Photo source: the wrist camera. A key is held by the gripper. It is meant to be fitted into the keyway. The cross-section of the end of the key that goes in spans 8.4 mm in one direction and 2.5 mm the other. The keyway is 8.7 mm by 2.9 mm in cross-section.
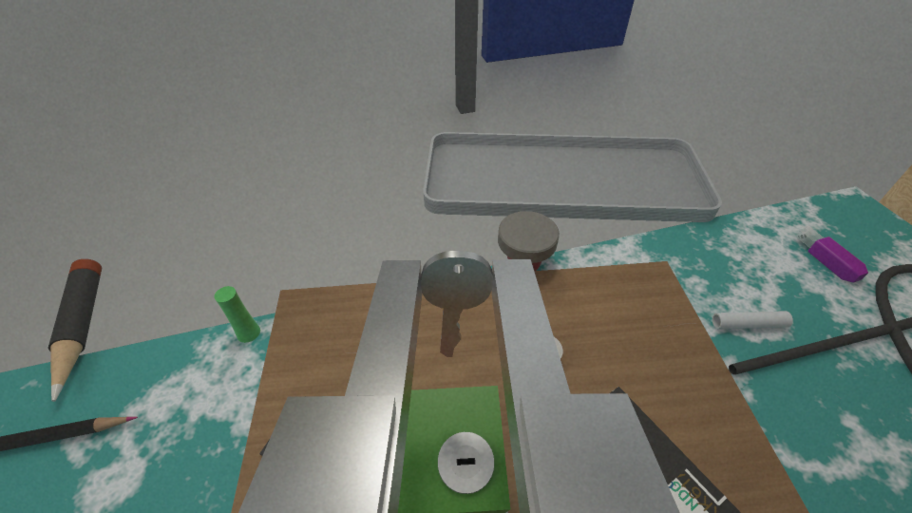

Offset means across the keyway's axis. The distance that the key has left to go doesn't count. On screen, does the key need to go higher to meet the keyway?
No
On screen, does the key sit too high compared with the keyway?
Yes
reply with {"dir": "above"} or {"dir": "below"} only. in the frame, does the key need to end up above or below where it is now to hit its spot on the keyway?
{"dir": "below"}
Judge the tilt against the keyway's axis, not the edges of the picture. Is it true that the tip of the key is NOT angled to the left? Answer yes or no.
no
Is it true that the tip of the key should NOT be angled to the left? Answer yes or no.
yes
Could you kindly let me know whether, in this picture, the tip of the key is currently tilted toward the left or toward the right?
The tip is tilted toward the left.
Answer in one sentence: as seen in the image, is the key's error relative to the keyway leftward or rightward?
Its error is leftward.
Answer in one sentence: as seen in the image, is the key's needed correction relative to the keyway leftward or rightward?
Its needed correction is rightward.
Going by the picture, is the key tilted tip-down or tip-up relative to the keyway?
tip-down
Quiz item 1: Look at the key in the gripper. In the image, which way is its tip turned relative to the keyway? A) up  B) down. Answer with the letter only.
B
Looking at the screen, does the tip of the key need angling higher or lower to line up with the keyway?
Higher
